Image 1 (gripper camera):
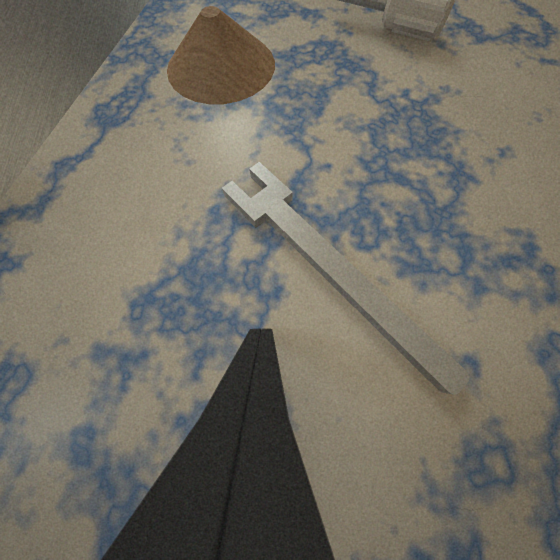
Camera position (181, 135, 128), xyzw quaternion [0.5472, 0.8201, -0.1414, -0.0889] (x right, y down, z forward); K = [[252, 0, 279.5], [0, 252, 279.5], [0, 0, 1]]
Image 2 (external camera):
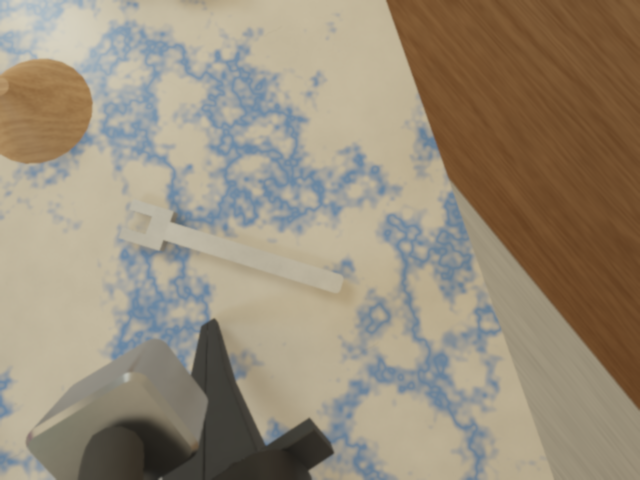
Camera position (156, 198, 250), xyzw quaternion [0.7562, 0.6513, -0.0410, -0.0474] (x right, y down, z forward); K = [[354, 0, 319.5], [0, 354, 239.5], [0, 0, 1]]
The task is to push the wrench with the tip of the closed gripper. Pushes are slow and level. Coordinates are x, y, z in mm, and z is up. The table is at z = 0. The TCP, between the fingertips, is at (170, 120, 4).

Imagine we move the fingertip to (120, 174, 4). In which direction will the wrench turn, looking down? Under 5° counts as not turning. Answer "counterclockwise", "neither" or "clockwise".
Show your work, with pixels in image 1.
The push goes from (261, 331) to (395, 282).
In image 1, it goes mostly right.
The center of mass is at (324, 258).
The push's line passes below the center of mass.
Pushing right, below the center of mass, turns it counterclockwise.
Answer: counterclockwise

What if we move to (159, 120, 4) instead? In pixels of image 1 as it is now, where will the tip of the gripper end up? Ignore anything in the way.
(270, 310)
